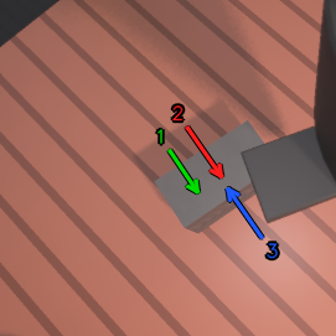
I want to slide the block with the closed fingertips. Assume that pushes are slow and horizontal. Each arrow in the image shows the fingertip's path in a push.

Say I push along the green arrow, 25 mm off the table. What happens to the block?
It slides, and turns counterclockwise by about 30° (seen from above).
